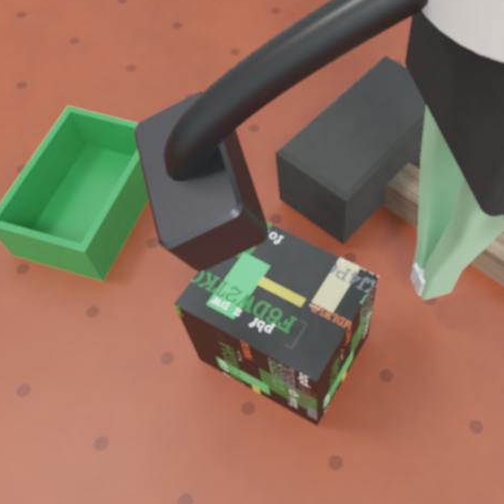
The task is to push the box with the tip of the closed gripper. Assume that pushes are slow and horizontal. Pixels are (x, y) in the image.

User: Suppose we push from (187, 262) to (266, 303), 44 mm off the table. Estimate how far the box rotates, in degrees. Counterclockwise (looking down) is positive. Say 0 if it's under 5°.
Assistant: 0
